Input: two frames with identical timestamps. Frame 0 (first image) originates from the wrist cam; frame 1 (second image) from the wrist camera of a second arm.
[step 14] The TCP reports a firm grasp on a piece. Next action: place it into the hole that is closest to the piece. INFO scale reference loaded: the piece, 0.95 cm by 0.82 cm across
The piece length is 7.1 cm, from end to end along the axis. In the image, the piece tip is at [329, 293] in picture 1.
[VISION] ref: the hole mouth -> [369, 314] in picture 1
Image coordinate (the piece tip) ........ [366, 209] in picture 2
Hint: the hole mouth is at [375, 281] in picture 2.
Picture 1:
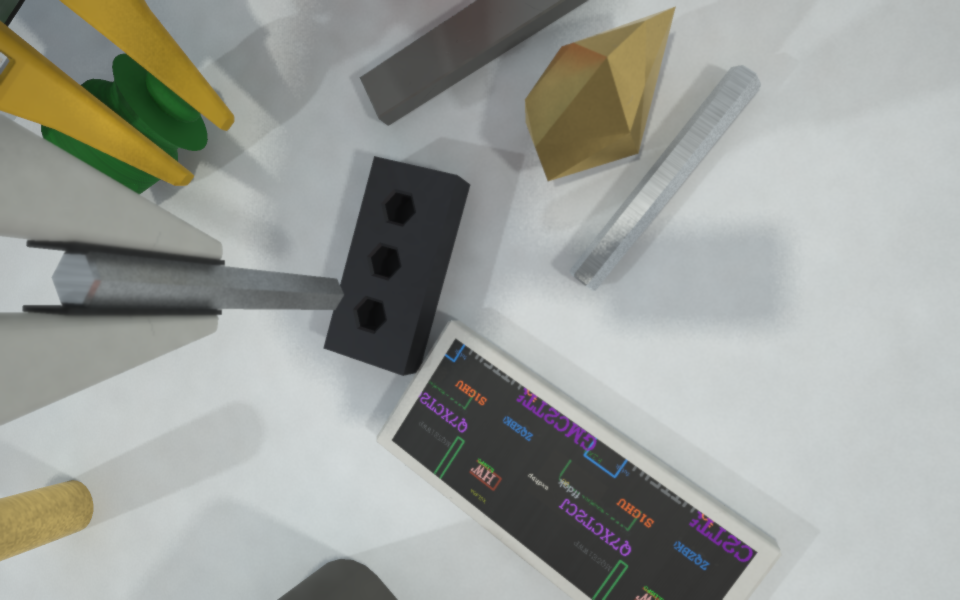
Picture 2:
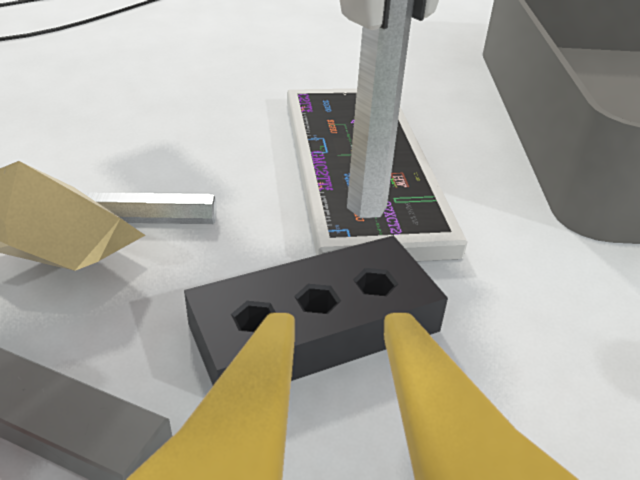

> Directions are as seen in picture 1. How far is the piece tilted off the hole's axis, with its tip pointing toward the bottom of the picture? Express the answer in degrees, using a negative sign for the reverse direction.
-0.8
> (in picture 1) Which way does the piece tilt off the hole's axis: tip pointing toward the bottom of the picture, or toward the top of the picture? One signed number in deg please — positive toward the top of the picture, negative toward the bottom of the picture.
0.8
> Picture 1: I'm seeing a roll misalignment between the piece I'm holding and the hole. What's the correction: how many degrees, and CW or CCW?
12.4° CW
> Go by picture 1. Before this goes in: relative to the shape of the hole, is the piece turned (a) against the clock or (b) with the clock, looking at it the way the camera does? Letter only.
a
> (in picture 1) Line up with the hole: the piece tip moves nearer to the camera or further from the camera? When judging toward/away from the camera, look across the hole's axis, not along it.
Further
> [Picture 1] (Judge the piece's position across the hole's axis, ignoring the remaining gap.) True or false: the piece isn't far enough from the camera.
True
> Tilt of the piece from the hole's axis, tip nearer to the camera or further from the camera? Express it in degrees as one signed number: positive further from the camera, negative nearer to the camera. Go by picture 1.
0.6
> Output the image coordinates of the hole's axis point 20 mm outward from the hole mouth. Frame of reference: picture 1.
[335, 314]
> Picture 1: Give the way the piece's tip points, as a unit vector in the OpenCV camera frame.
[0.28, 0.02, 0.96]
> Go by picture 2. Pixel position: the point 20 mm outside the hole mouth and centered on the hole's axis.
[383, 220]
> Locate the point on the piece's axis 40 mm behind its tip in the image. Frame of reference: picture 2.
[385, 40]
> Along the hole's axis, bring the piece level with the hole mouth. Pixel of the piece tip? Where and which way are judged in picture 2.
[358, 287]
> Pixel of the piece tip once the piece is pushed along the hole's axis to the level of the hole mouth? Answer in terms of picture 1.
[373, 297]
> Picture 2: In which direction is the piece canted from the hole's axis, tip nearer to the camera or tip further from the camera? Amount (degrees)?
Nearer, 1.0 degrees
